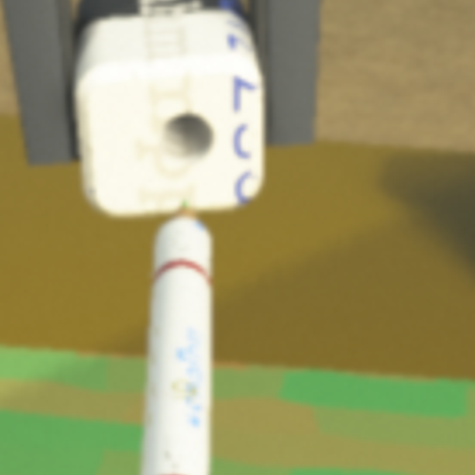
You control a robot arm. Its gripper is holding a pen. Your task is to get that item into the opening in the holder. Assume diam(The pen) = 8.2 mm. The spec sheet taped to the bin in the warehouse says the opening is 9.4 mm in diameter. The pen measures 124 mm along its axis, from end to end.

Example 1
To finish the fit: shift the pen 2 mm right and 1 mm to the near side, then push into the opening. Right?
No. Tilt the pen's tail end 4 degrees right and 5 degrees to the far side, pivoting on its leading end. Then make that move, and guide it straight in.
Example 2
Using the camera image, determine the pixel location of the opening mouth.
[187, 139]
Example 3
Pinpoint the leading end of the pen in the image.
[184, 201]
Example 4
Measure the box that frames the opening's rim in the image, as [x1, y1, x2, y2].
[159, 112, 215, 165]
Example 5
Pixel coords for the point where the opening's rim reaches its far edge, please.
[190, 165]
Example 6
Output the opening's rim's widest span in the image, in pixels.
57 px
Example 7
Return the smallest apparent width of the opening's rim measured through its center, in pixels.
53 px
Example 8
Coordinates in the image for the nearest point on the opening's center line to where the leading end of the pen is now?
[194, 196]
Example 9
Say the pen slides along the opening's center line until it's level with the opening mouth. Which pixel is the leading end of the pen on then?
[177, 144]
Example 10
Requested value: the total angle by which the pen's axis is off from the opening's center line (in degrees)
6 degrees
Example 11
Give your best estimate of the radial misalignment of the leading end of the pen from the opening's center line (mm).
2 mm
